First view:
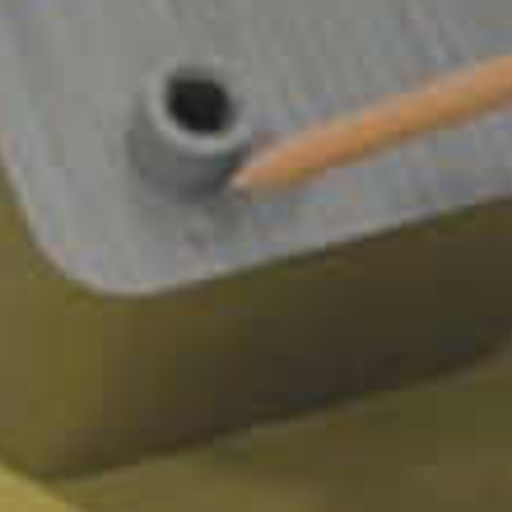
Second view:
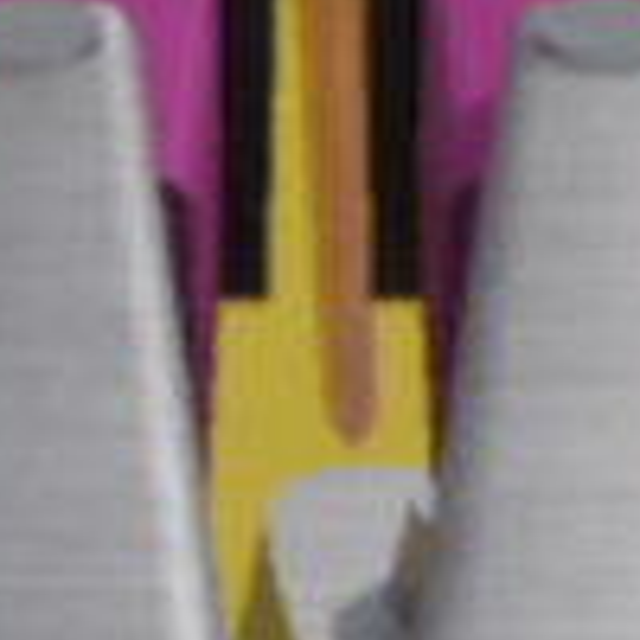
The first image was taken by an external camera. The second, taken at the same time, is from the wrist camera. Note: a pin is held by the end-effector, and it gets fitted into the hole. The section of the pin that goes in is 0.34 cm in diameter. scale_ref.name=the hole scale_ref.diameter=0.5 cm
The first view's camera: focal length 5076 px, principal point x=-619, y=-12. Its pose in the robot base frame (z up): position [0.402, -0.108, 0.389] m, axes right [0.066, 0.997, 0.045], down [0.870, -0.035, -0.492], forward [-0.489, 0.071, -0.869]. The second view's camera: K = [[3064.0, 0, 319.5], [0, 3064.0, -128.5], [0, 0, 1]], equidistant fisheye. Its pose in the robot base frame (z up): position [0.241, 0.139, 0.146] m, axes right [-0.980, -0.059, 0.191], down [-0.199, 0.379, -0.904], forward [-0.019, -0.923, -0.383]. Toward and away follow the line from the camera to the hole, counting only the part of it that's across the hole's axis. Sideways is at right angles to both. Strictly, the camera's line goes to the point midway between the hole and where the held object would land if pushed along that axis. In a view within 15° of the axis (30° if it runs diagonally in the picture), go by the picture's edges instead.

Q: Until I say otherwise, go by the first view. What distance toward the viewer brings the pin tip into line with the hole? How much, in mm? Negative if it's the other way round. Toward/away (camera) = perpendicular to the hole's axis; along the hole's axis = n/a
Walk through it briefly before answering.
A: The first view: bottom at x=233, y=184, hole at x=203, y=100
The second view: bottom at x=353, y=448, hole at x=486, y=502
Let g be the gap along the axis, d the offset away from the first view's camera, and s the offset to the right in the first view
s ≈ 4.5 mm
In the first view it looks -5.2 mm out along the axis: 0.51 g + 0.86 d - 0.01 s = -5.2
In the second view it looks 1.1 mm out along the axis: 0.84 g - 0.18 d - 0.52 s = 1.1
Solving: g = 2.5 mm, d = -7.5 mm
=> -7.5
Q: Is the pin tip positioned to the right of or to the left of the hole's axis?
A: Right
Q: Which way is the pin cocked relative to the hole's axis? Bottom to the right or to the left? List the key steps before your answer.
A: Bottom at x=233, y=184
20 mm back along its center line: x=415, y=115
If it were straight, that would be at x=285, y=59
The difference has a component of 142.2 px to the right
At about 13.84 px/mm, that's 142.2 / 13.84 = 10.3 mm
Its upper end leans asin(10.3 / 20) = 31° that way, so its bottom points to the left
=> Left
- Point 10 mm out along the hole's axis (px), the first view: x=227, y=38
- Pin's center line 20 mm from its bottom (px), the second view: x=344, y=278
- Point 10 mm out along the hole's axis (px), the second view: x=523, y=366
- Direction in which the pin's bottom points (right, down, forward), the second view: [0.04, 0.62, 0.78]
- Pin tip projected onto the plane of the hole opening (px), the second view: x=345, y=481
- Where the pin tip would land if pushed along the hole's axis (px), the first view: x=227, y=199
